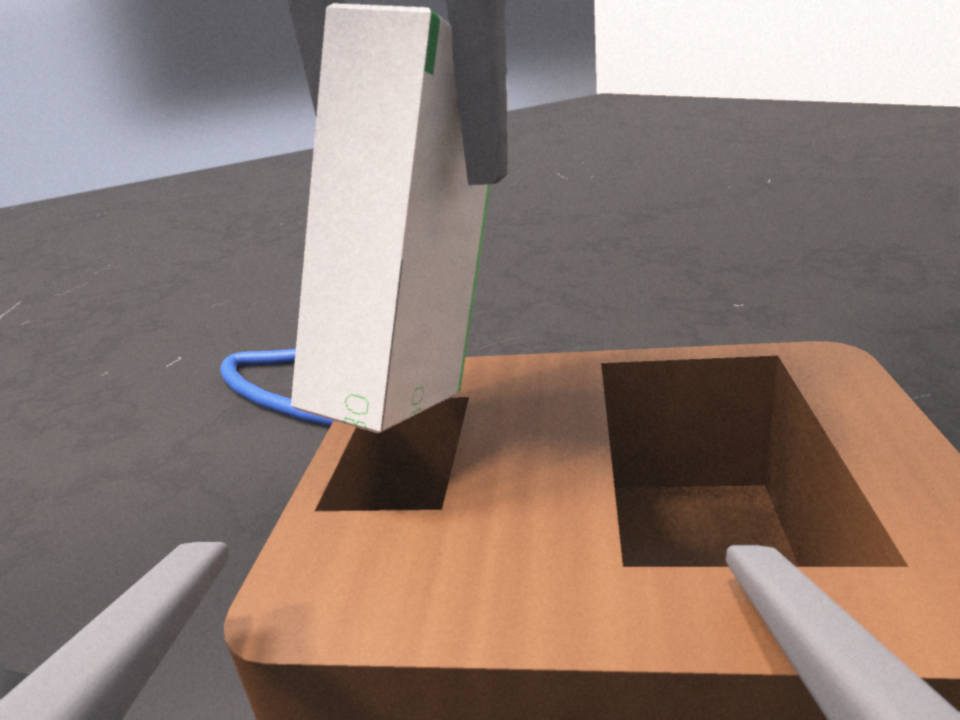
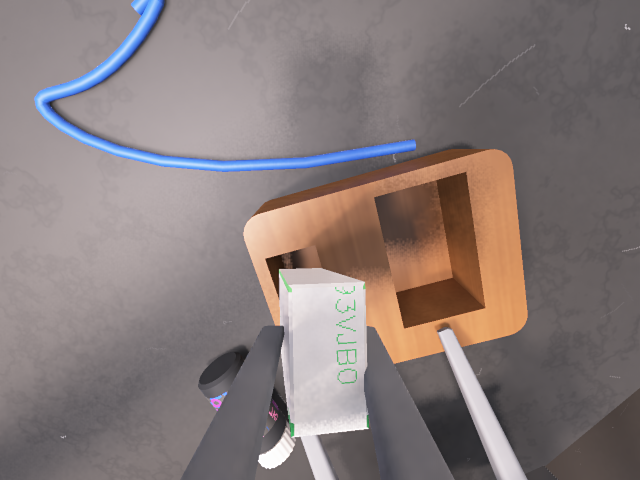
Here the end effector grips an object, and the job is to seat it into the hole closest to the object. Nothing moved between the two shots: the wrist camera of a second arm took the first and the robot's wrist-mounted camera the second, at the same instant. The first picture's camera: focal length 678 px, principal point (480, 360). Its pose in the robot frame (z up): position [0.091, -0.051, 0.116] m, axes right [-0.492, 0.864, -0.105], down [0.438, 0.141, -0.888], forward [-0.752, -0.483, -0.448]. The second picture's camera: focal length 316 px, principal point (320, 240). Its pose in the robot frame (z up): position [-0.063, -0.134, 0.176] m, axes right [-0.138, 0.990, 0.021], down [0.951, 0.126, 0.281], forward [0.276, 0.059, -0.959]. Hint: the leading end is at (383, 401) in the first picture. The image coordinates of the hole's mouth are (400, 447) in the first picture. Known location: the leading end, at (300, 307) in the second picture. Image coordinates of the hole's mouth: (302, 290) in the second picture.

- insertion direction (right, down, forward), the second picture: [-0.02, -0.28, 0.96]

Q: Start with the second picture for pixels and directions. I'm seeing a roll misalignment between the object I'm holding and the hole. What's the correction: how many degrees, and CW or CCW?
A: 16° CCW

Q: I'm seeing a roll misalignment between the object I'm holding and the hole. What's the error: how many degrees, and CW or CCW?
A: 16° CW

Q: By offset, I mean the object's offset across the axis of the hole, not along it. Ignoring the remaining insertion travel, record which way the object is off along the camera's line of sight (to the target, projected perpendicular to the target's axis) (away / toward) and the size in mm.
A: Away, 2 mm

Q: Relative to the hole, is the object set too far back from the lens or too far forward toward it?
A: Too far back from the lens, 2 mm.
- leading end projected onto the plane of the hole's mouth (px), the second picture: (301, 294)

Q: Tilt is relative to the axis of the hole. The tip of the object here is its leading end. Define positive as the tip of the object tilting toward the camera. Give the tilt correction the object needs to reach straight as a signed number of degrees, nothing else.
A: 19

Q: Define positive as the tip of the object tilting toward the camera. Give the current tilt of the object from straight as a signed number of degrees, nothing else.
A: -19
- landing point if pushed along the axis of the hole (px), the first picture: (393, 453)
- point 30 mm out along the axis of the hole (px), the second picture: (299, 324)
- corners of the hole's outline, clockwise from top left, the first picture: (369, 400), (469, 396), (442, 509), (314, 511)
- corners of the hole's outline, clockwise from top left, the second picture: (264, 258), (315, 245), (337, 320), (290, 332)
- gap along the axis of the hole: 12 mm

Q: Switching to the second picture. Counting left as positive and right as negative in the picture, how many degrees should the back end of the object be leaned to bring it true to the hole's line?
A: 6°
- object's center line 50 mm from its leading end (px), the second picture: (318, 338)
